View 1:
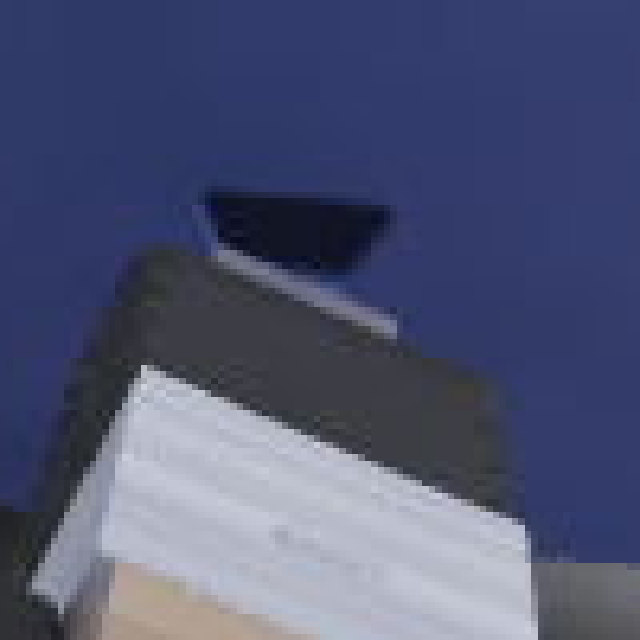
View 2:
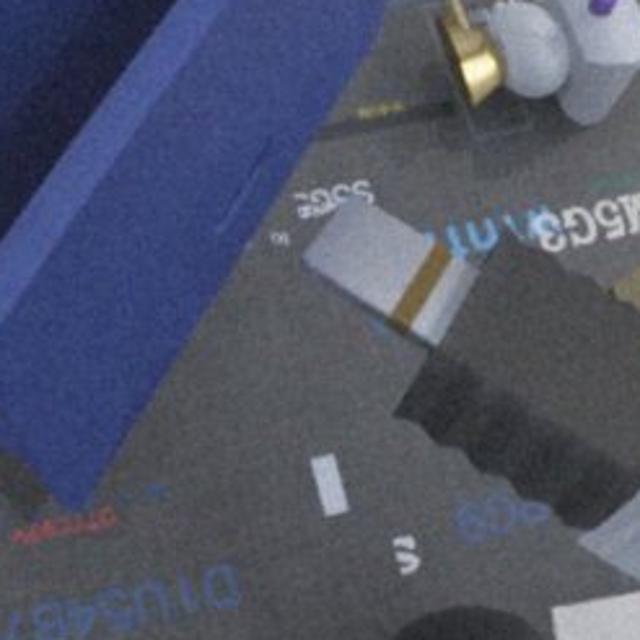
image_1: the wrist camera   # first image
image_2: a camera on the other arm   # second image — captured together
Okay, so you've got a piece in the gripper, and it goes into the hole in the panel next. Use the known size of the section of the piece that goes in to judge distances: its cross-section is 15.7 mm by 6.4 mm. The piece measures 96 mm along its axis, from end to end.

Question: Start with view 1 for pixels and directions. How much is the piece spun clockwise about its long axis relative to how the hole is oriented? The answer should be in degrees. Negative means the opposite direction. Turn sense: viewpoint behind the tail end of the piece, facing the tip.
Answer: 18

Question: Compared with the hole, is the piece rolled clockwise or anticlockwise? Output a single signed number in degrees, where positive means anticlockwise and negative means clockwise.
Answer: -18

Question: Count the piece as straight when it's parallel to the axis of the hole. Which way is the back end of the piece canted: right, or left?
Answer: It's canted left.

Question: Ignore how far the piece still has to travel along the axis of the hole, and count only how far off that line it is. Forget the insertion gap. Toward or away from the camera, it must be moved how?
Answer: Toward the camera

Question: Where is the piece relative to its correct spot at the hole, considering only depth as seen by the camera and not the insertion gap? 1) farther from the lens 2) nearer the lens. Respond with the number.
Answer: 1
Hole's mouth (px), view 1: (293, 241)
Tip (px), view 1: (290, 313)
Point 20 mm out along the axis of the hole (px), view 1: (299, 319)
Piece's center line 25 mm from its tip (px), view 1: (279, 425)
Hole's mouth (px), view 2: (244, 187)
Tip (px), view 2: (320, 237)
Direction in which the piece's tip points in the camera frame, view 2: [-0.83, -0.52, 0.20]
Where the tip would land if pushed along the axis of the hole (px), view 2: (243, 195)
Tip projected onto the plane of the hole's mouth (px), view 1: (287, 266)

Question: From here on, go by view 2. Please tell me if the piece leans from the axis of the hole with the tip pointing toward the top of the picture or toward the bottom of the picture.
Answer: Up
